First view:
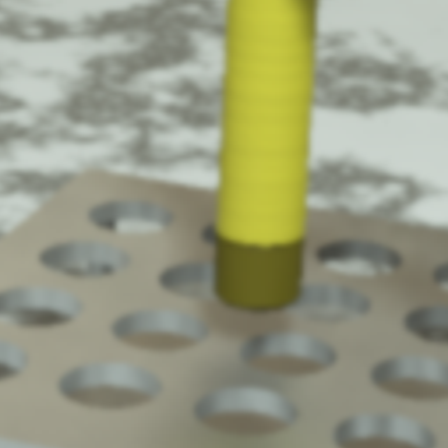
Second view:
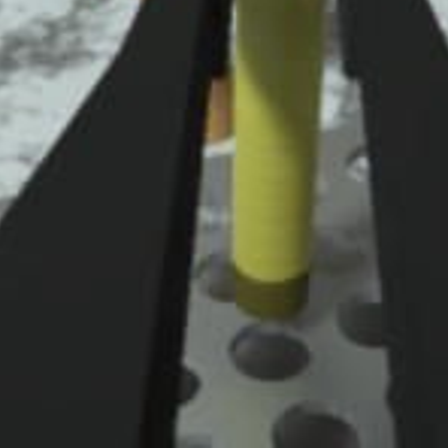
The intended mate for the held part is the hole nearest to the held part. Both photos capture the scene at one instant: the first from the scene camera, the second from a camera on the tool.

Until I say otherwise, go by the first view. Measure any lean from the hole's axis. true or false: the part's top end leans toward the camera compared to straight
false
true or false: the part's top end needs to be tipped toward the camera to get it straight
true
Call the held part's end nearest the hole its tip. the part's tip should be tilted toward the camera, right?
no
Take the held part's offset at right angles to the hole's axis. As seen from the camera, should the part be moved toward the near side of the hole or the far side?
near
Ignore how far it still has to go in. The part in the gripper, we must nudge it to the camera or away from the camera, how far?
To the camera, 3.8 mm.
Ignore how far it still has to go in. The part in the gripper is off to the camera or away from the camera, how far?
Away from the camera, 3.8 mm.
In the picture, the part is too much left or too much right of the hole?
Too much left
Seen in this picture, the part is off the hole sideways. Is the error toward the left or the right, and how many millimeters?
Toward the left, 5.2 mm
